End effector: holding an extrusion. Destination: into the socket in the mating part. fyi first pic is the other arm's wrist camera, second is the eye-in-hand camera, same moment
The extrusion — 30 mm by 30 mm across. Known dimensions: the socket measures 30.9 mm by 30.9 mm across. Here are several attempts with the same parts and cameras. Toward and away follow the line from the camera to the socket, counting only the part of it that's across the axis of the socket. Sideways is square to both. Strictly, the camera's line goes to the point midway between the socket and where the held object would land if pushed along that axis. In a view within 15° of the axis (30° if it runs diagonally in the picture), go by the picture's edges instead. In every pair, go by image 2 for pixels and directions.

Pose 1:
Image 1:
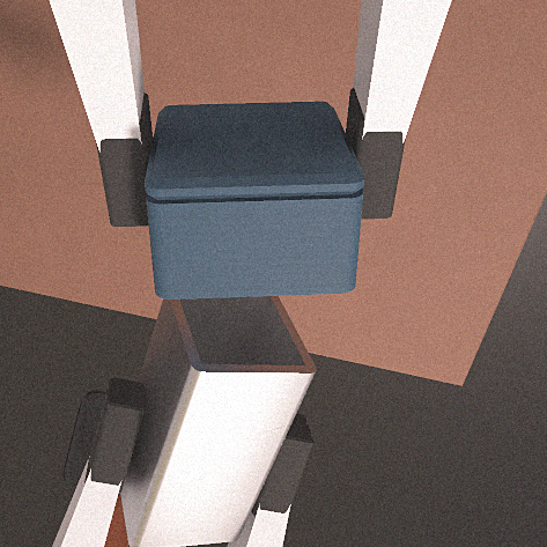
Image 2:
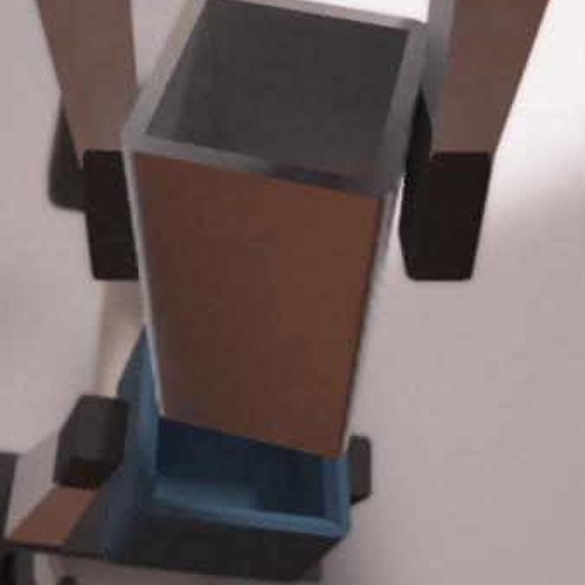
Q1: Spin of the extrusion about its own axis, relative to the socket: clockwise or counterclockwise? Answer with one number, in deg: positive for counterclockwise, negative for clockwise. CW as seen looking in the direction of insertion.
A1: -15
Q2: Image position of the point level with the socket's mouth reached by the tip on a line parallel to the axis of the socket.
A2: (229, 419)

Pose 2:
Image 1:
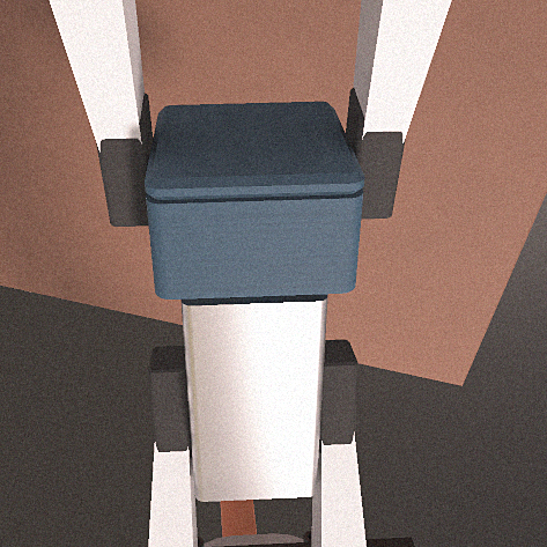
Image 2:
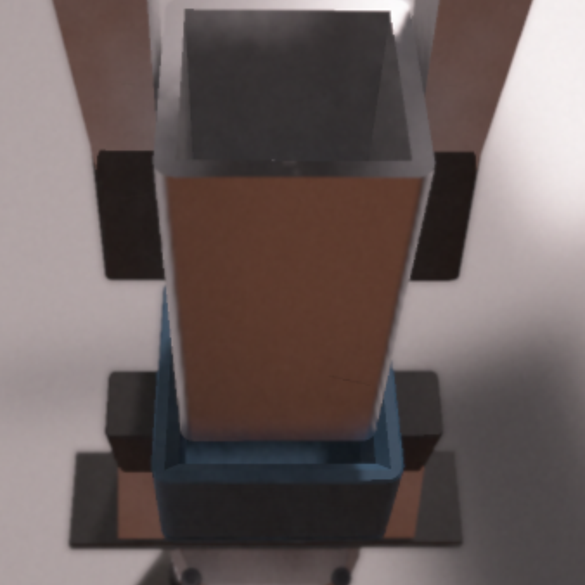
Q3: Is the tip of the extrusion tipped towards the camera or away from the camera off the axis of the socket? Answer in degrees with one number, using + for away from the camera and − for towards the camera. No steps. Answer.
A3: 0
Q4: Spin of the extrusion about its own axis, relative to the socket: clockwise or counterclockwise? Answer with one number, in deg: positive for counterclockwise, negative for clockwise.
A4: 0
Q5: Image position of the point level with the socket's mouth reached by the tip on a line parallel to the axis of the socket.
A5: (275, 371)

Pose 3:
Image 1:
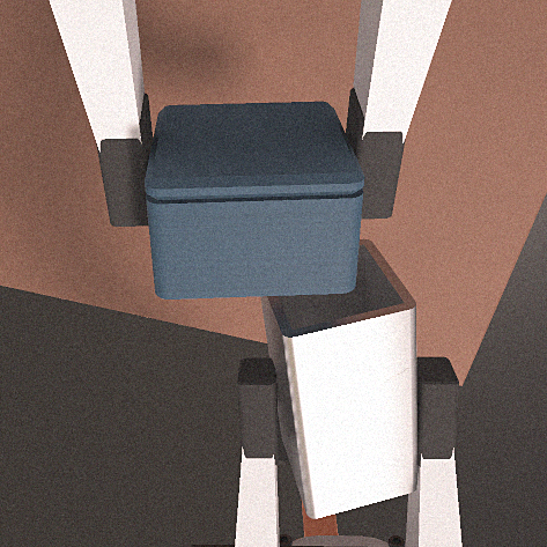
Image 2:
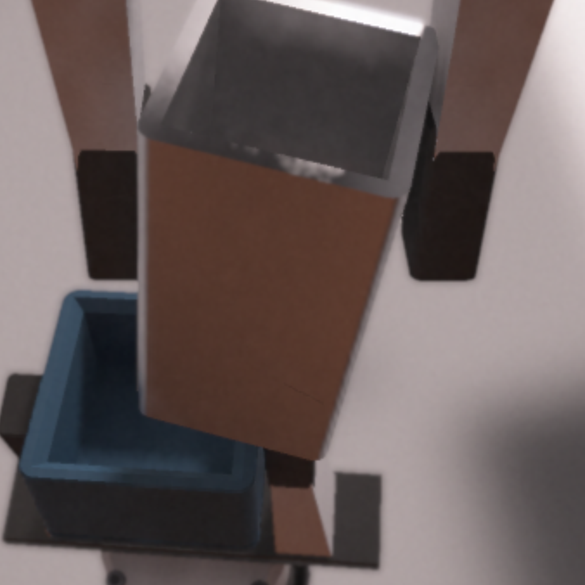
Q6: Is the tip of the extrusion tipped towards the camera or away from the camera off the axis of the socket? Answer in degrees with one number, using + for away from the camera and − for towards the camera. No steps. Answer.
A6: +2
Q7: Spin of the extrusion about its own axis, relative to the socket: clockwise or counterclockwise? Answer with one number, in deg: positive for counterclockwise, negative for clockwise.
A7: -9
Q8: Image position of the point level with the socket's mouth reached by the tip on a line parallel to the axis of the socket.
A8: (255, 400)

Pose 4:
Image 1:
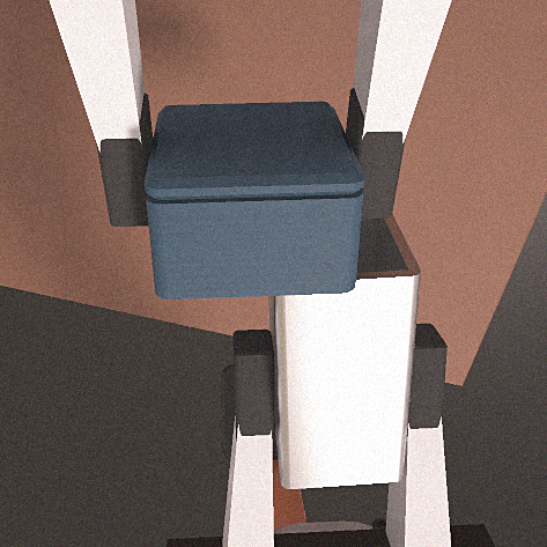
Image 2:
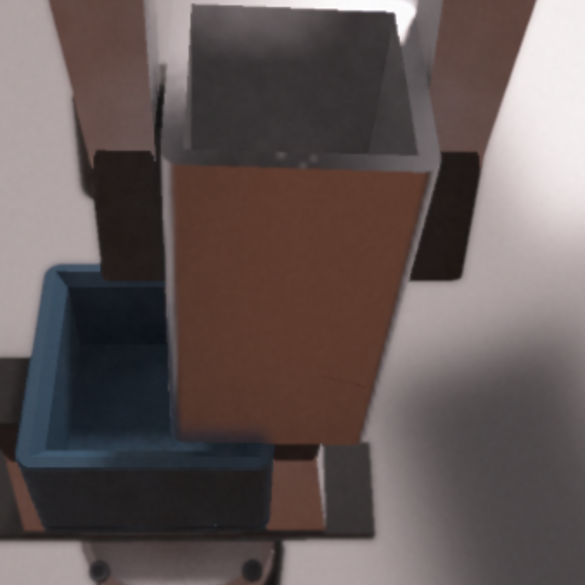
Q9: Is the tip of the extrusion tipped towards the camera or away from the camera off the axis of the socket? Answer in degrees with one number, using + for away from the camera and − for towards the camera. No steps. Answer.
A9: -1
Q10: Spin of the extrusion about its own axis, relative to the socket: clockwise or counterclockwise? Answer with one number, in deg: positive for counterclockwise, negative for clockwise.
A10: 0
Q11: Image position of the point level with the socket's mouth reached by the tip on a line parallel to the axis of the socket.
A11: (267, 363)

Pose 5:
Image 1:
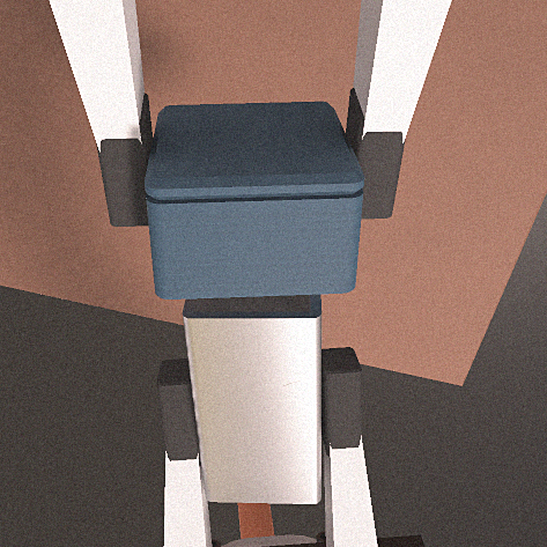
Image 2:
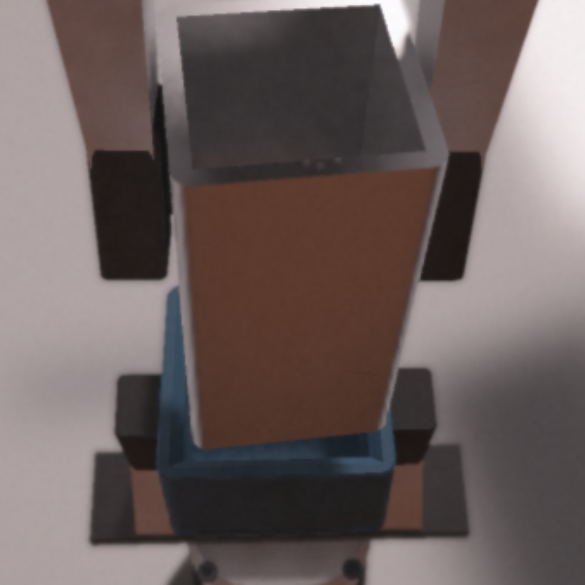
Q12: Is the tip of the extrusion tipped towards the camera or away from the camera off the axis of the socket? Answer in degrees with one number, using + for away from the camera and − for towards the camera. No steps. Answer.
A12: 0
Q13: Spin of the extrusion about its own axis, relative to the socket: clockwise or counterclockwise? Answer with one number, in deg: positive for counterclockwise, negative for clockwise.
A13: +6
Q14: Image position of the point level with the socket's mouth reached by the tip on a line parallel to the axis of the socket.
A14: (279, 393)

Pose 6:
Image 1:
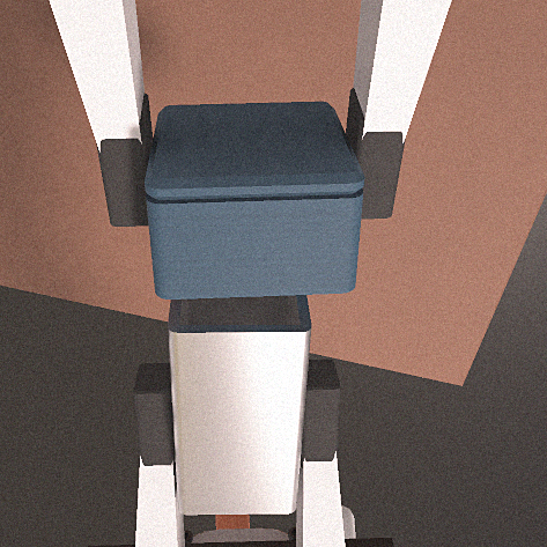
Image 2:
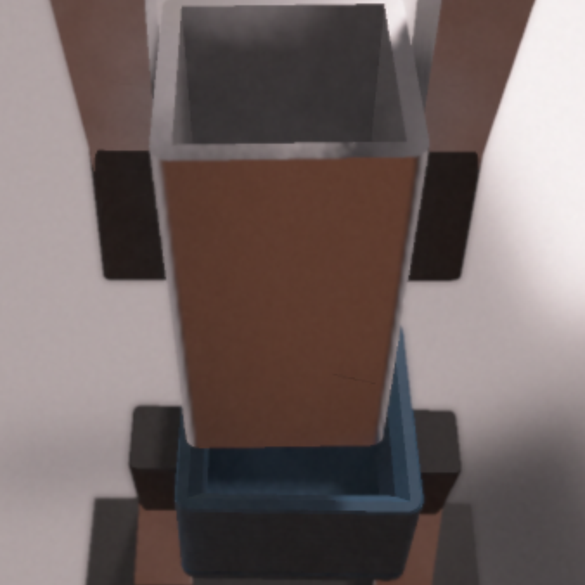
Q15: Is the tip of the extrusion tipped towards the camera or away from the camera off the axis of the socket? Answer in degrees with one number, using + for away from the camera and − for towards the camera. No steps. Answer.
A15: +2
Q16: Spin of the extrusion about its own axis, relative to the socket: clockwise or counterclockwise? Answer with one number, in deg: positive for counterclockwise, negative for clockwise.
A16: +1
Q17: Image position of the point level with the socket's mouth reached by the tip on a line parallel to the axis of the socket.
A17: (280, 404)
